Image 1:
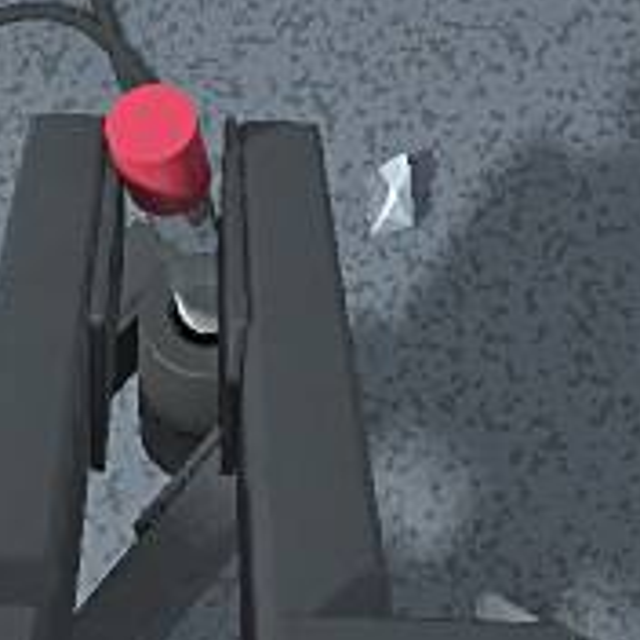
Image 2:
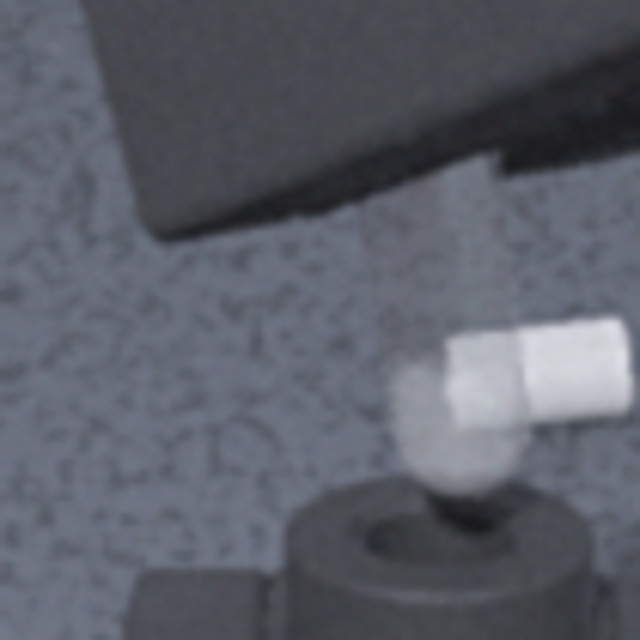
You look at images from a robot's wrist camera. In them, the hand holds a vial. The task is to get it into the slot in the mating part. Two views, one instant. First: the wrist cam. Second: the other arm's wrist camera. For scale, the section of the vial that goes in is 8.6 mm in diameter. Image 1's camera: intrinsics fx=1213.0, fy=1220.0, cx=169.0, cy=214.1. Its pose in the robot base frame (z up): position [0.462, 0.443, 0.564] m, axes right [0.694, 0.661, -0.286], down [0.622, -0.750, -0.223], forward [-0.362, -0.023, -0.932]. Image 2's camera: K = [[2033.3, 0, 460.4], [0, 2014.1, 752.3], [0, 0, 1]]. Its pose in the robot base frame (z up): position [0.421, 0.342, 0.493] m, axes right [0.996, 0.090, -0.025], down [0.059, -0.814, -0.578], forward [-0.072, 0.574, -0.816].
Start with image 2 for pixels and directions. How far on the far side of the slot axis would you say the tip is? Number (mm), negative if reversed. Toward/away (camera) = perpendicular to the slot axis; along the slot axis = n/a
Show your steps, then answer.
Image 2: tip at [470, 488], slot at [439, 529]
Image 1: tip at [213, 315], slot at [207, 312]
Let g be the gap along the axis, d the offset away from image 2's camera, and s the offset to the right in image 2
s ≈ 2.0 mm
In image 2 it looks 2.7 mm out along the axis: 0.92 g + 0.4 d = 2.7
In image 1 it looks 0.9 mm across the axis (right is positive): 0.57 d + 0.82 s = 0.9
Solving: g = 3.5 mm, d = -1.3 mm
So: -1.3
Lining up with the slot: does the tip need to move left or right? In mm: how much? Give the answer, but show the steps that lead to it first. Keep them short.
Tip at [470, 488], slot at [439, 529]
Gap along the axis ≈ 3.5 mm
Pushed straight in, it lands at [469, 537]
Its miss has a component of 29.8 px right
Scale that way ≈ 15.14 px/mm
Offset = 29.8 / 15.14 = 2.0 mm
So: Left, 2.0 mm
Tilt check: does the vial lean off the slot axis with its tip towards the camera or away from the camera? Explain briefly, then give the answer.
If it were straight, the vial would be seen about 67° from end-on
It's seen about 60° from end-on
Its tail end leans 67 - 60 = 7° towards the camera, so its tip points away from the camera
So: Away
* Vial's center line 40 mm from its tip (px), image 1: [165, 168]
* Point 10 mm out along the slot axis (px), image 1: [210, 280]
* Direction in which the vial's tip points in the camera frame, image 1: [0.17, 0.50, 0.85]
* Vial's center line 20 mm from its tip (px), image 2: [431, 198]
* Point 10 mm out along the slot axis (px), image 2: [441, 386]
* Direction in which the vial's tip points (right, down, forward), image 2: [0.12, 0.78, 0.61]
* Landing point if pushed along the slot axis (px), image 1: [212, 325]
